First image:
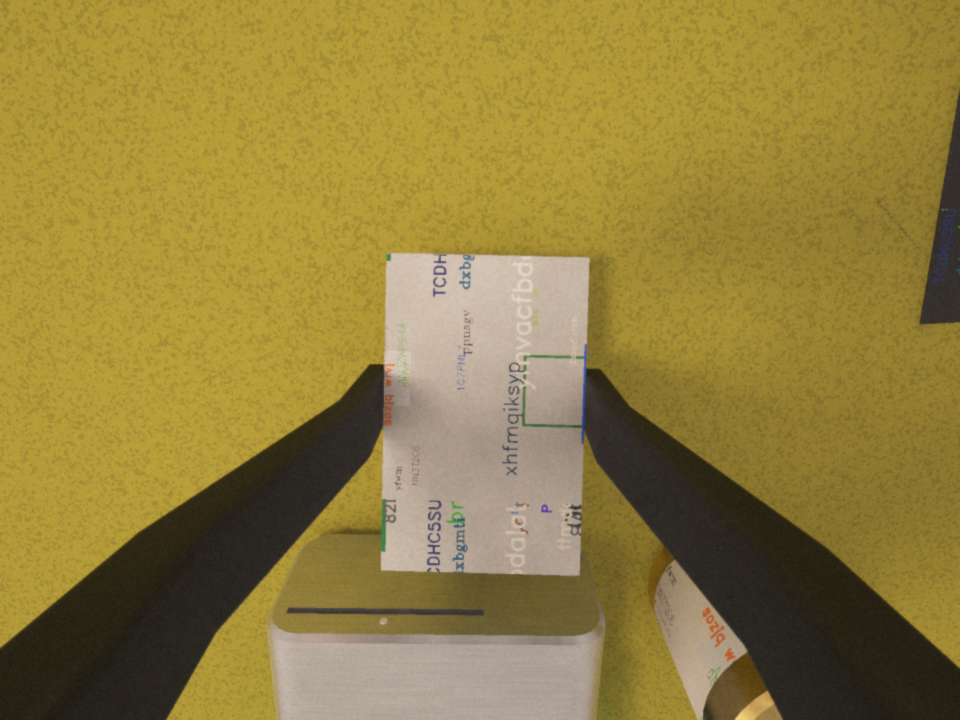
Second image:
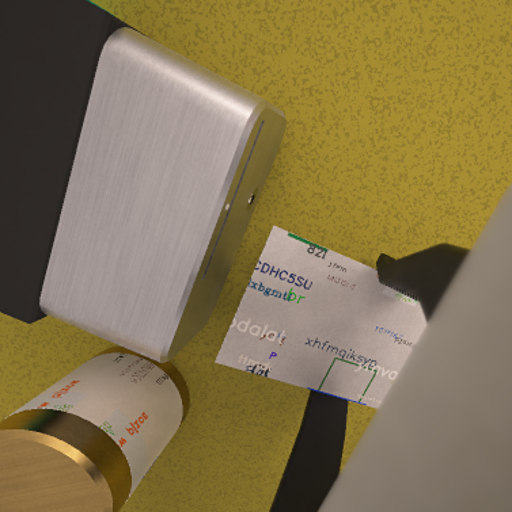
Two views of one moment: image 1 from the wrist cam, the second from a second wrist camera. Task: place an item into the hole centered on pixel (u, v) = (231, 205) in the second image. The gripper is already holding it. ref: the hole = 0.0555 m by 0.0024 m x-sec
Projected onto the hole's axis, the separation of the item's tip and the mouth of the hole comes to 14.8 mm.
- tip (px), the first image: (480, 572)
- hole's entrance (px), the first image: (385, 611)
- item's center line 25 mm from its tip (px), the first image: (482, 481)
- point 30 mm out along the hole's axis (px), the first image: (382, 518)
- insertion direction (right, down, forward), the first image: [-0.02, 0.96, 0.29]
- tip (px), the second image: (242, 297)
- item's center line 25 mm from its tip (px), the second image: (309, 320)
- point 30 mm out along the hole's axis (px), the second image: (316, 246)
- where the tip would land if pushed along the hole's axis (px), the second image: (201, 278)
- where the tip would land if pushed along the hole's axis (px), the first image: (479, 617)
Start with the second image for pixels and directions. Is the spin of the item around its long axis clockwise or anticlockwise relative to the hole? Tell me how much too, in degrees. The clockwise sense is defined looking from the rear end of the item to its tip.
clockwise, 1°
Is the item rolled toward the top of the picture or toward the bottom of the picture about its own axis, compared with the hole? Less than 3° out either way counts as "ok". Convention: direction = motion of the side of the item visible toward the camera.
ok
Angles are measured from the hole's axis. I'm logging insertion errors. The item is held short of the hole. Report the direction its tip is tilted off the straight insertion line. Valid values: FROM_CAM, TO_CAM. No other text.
TO_CAM
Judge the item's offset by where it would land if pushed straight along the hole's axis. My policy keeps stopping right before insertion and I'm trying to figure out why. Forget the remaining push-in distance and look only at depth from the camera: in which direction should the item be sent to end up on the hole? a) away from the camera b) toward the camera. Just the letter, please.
b
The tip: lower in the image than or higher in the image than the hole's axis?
lower
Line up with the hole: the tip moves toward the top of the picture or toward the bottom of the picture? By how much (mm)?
up, 25.8 mm
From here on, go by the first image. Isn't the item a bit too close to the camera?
Yes
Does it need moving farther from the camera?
Yes.
